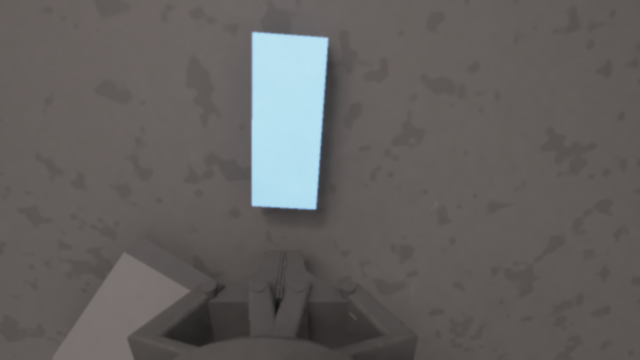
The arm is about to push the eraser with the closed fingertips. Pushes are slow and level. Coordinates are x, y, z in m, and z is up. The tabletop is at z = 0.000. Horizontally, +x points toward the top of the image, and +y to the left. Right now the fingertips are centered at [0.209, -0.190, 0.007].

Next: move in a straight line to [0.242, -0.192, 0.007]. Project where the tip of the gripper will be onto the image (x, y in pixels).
[286, 187]

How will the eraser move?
It slides along with almost no turn.

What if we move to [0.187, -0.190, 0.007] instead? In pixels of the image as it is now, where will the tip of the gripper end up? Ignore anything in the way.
[287, 318]
